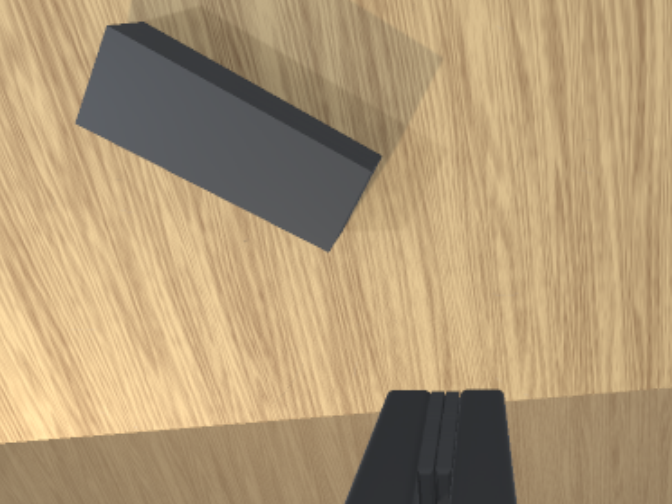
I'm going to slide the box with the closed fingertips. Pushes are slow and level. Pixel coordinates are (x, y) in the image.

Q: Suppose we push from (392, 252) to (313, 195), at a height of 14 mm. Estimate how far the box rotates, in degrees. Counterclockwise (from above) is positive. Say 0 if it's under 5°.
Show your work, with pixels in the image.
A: In the image, it goes mostly left.
The center of mass is at (239, 140).
The push's line passes through the center of mass.
Pushing left, through the center of mass, slides it with almost no turn.
Answer: 0
